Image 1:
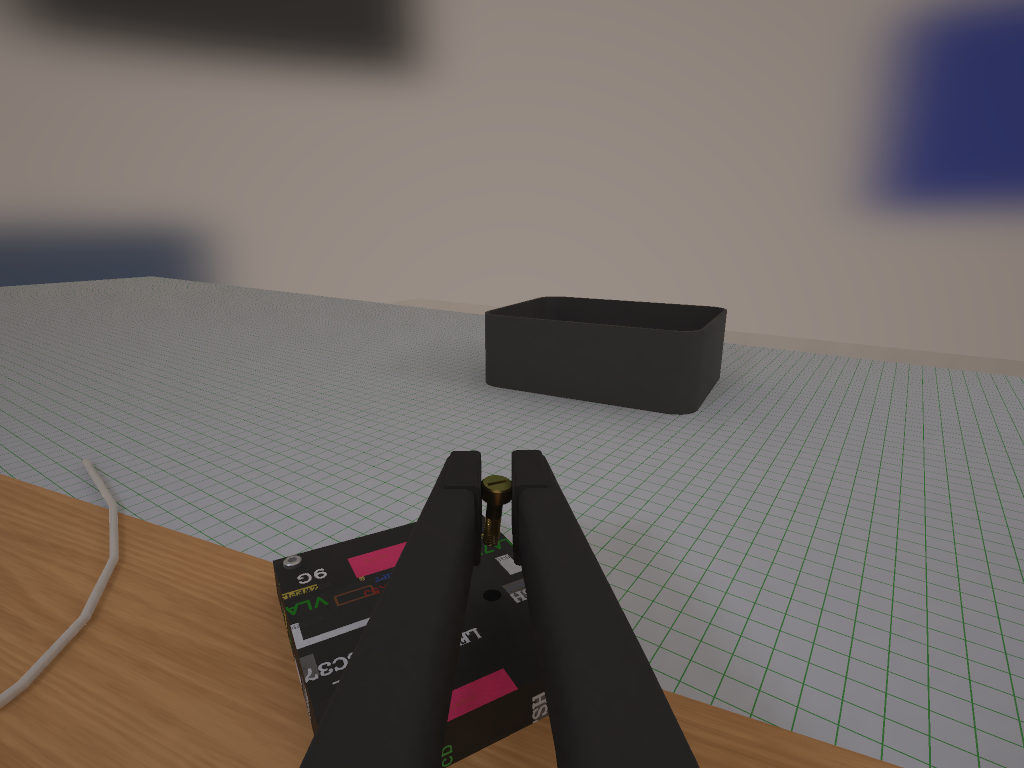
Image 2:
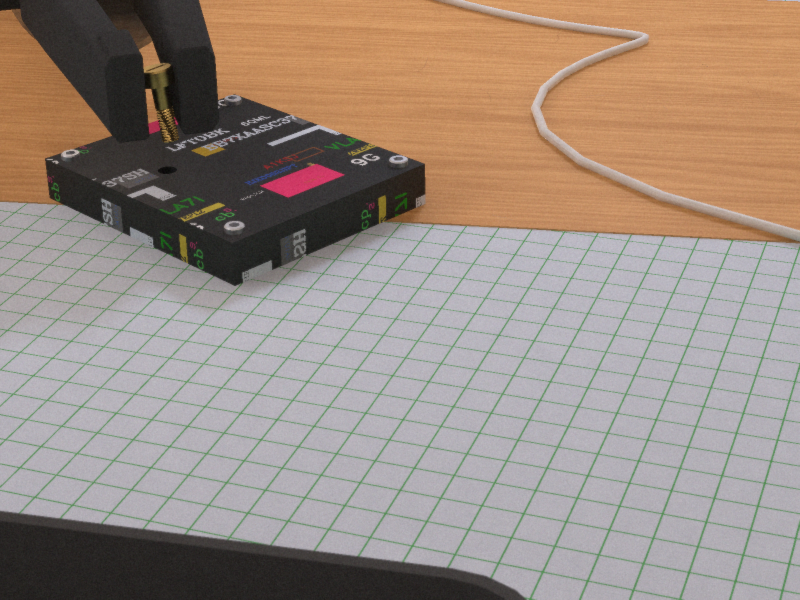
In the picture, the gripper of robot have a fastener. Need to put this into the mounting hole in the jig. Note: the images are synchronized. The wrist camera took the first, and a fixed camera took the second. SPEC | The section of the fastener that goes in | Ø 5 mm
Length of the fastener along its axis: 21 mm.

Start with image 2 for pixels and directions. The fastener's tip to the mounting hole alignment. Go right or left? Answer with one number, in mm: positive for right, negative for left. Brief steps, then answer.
Tip at x=170, y=139, mounting hole at x=167, y=170
Gap along the axis ≈ 12.7 mm
Pushed straight in, it lands at x=174, y=181
Its miss has a component of 5.9 px right
Scale that way ≈ 3.48 px/mm
Offset = 5.9 / 3.48 = 1.7 mm
Answer: -1.7
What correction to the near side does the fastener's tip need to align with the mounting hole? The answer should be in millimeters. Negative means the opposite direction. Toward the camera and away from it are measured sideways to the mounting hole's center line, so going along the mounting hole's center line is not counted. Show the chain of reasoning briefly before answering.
Image 2: tip at x=170, y=139, mounting hole at x=167, y=170
Image 1: tip at x=490, y=541, mounting hole at x=492, y=595
Let g be the gap along the axis, d the offset away from image 2's camera, and s the offset to the right in image 2
s ≈ 1.7 mm
In image 2 it looks 8.5 mm out along the axis: 0.92 g + 0.38 d = 8.5
In image 1 it looks 15.4 mm out along the axis: 0.8 g - 0.59 d + 0.1 s = 15.4
Solving: g = 12.8 mm, d = -8.5 mm
Answer: -8.5
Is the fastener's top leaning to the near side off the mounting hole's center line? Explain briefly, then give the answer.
If it were straight, the fastener would be seen about 68° from end-on
It's seen about 73° from end-on
Its top leans 73 - 68 = 5° to the far side, so its tip points to the near side
Answer: No
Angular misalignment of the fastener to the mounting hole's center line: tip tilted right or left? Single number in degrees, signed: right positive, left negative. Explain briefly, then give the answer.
Tip at x=170, y=139
20 mm back along its center line: x=156, y=72
If it were straight, that would be at x=165, y=73
The difference has a component of 8.9 px left
At about 3.62 px/mm, that's 8.9 / 3.62 = 2.5 mm
Its top leans asin(2.5 / 20) = 7° that way, so its tip points right
Answer: +7
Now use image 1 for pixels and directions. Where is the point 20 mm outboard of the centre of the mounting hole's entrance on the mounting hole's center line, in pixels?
x=491, y=536
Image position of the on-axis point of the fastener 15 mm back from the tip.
x=495, y=500
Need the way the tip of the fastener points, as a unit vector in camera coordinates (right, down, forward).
[-0.11, 0.92, 0.37]
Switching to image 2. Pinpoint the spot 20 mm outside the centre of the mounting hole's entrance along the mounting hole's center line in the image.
x=161, y=105
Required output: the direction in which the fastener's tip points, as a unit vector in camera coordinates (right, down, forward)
[0.15, 0.91, 0.39]
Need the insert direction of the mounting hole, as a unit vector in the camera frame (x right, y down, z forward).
[0.01, 0.89, 0.46]
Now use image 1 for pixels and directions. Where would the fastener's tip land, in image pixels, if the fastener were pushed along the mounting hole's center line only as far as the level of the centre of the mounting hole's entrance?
x=490, y=577
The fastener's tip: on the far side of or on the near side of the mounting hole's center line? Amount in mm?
8.7 mm to the far side
